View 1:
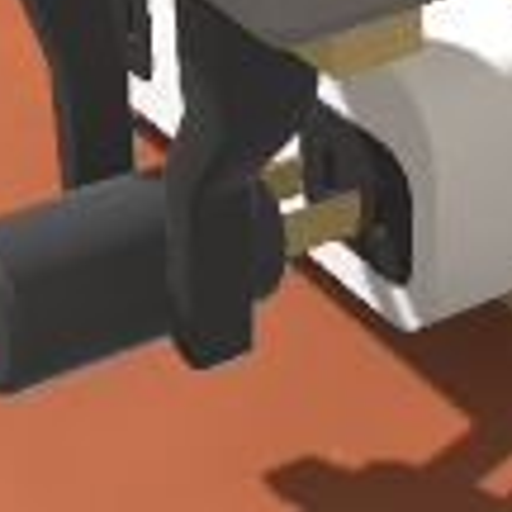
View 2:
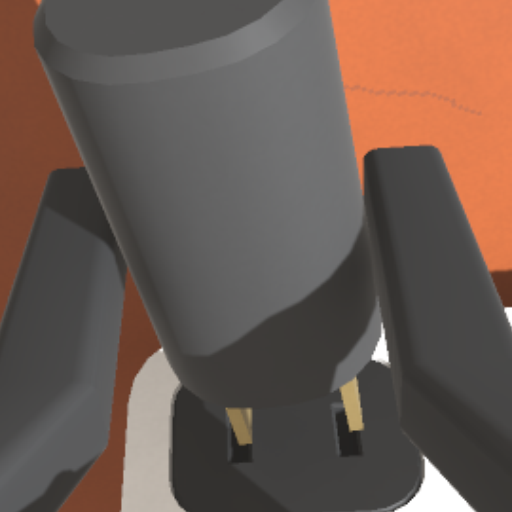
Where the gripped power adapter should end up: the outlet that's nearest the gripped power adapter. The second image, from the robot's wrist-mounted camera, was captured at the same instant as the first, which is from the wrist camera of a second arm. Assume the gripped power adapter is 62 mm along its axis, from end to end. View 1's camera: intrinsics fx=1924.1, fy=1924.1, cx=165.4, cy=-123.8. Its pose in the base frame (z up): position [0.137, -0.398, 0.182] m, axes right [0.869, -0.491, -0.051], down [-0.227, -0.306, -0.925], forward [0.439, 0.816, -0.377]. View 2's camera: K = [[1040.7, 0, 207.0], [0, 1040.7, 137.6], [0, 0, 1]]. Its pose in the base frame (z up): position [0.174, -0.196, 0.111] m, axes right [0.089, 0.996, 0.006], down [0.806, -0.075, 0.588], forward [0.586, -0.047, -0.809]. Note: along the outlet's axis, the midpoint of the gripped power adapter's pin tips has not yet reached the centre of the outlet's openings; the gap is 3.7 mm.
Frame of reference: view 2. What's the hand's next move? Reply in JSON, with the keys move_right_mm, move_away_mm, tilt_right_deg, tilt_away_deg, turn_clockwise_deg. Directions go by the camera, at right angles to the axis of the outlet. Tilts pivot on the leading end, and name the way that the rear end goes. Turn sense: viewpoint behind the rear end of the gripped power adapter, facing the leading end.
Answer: {"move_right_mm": -0.9, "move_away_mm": 0.5, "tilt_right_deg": 7, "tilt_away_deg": 7, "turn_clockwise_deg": -1}
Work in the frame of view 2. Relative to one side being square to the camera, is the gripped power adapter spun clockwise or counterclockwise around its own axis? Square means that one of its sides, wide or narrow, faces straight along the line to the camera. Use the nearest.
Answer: Clockwise
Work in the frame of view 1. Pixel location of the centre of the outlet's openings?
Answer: [353, 190]
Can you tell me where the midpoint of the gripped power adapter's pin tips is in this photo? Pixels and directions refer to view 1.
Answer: [328, 192]
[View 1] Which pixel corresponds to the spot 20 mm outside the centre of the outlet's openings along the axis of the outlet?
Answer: [237, 232]
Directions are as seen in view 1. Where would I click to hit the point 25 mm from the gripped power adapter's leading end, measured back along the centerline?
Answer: [194, 238]
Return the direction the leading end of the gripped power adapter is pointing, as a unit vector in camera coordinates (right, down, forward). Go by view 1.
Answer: [0.80, -0.16, 0.58]
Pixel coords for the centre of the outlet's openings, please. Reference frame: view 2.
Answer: [292, 432]
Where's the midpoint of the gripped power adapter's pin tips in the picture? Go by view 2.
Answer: [299, 414]
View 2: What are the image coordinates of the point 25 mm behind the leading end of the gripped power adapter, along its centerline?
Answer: [259, 279]
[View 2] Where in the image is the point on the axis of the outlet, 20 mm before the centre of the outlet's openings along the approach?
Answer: [285, 312]
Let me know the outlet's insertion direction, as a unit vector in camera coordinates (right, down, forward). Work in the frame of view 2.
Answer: [0.09, 0.81, 0.59]
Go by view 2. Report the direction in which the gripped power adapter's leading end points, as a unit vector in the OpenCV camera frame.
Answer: [0.22, 0.72, 0.66]
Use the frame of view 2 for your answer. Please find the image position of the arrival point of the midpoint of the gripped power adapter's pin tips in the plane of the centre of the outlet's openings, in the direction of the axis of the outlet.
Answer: [300, 435]
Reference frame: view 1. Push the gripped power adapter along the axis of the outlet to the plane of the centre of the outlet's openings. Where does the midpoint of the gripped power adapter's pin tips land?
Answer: [349, 184]
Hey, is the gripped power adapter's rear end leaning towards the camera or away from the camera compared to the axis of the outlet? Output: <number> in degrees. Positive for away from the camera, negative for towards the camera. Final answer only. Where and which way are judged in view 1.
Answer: -10.0
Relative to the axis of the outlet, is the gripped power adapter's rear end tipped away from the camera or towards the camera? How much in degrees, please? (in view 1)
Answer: 10.0° towards
